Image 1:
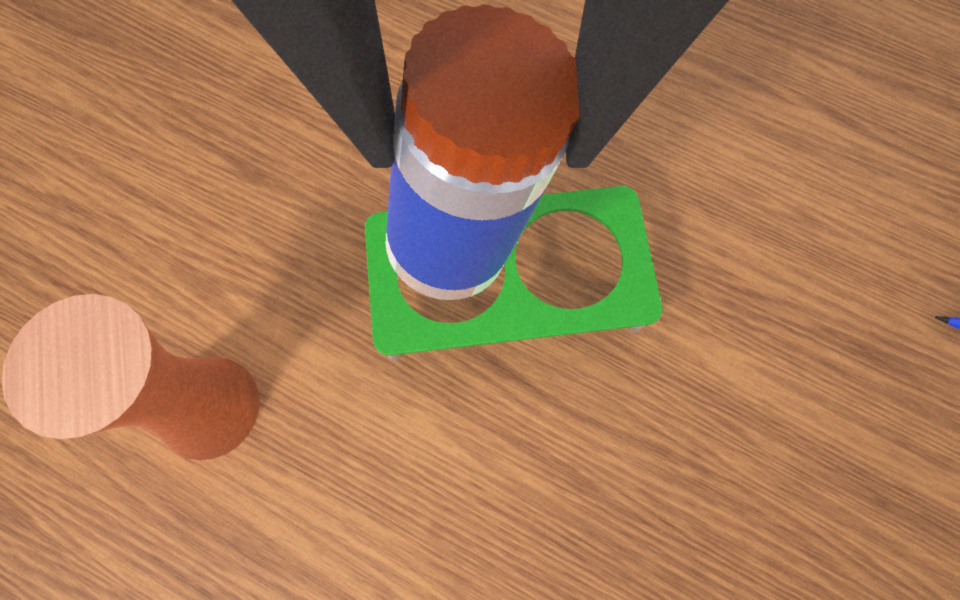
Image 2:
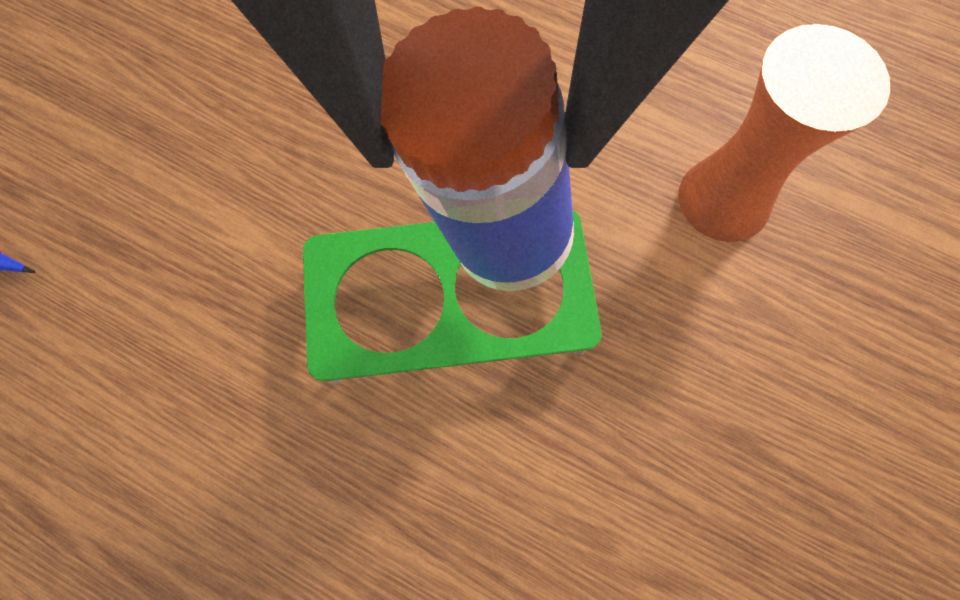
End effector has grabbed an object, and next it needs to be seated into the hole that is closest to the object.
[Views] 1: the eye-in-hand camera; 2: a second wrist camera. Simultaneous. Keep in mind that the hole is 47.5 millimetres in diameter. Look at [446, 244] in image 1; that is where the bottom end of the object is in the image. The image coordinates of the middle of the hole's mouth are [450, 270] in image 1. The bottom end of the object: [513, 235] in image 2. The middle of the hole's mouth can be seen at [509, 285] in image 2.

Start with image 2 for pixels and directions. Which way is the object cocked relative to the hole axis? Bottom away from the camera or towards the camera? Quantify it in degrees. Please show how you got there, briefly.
Bottom at [513, 235]
50 mm back along its center line: [493, 173]
If it were straight, that would be at [522, 167]
The difference has a component of 8.2 px towards the camera
At about 3.01 px/mm, that's 8.2 / 3.01 = 2.7 mm
Its top leans asin(2.7 / 50) = 3° that way, so its bottom points away from the camera
Answer: 3° away
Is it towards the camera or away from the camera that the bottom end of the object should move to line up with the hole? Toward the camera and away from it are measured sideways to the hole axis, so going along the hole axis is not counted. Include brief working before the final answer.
Image 2: bottom at [513, 235], hole at [509, 285]
Image 1: bottom at [446, 244], hole at [450, 270]
Let g be the gap along the axis, d the offset away from image 2's camera, and s the offset to the right in image 2
s ≈ -1.0 mm
In image 2 it looks 18.6 mm out along the axis: 0.33 g + 0.94 d + 0.01 s = 18.6
In image 1 it looks 9.7 mm out along the axis: 0.35 g - 0.9 d + 0.25 s = 9.7
Solving: g = 41.7 mm, d = 5.2 mm
Answer: Towards
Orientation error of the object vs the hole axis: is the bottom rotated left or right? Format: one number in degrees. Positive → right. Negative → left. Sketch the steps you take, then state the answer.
Bottom at [513, 235]
50 mm back along its center line: [493, 173]
If it were straight, that would be at [522, 167]
The difference has a component of 27.9 px left
At about 3.38 px/mm, that's 27.9 / 3.38 = 8.3 mm
Its top leans asin(8.3 / 50) = 10° that way, so its bottom points right
Answer: +10
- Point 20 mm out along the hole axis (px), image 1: [448, 253]
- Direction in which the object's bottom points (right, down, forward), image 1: [-0.17, 0.33, 0.93]
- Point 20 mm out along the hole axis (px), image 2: [511, 268]
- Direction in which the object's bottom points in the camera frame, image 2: [0.17, 0.27, 0.95]
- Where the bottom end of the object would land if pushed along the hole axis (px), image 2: [508, 273]
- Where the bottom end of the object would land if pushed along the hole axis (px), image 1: [451, 282]
